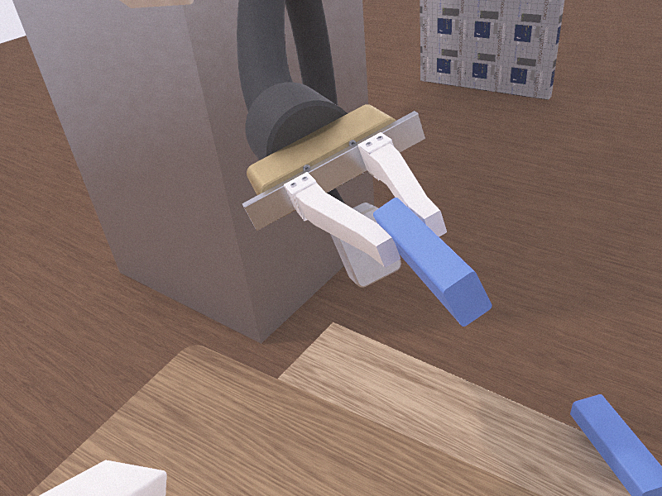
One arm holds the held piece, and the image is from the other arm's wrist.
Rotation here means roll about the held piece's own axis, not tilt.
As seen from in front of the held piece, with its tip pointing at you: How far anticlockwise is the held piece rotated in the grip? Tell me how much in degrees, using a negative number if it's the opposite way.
+8
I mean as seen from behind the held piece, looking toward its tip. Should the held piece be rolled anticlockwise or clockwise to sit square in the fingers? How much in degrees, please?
Anticlockwise, 8°
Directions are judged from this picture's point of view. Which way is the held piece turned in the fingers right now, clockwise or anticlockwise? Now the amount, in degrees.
Anticlockwise, 8°
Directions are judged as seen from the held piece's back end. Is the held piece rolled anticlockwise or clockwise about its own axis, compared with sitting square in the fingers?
Clockwise
